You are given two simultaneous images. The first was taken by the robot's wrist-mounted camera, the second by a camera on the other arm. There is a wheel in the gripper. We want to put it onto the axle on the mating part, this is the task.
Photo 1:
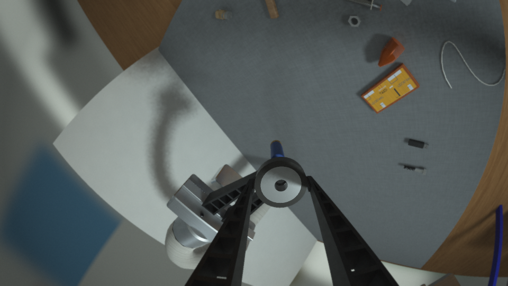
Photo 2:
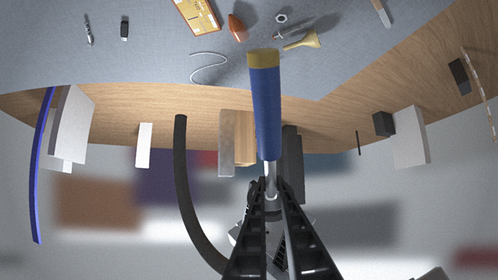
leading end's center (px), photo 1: (280, 180)
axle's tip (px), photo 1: (280, 178)
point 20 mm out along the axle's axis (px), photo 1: (281, 190)
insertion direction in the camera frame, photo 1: [0.08, -0.23, 0.97]
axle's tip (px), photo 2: (271, 194)
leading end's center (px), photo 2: (270, 195)
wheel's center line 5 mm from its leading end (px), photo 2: (270, 198)
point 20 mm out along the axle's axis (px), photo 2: (271, 206)
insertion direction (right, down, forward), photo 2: [-0.11, -0.80, -0.59]
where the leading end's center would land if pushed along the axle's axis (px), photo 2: (270, 194)
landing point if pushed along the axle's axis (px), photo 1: (280, 179)
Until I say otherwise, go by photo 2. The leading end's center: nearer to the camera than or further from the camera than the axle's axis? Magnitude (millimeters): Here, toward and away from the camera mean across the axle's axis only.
nearer, 0.3 mm
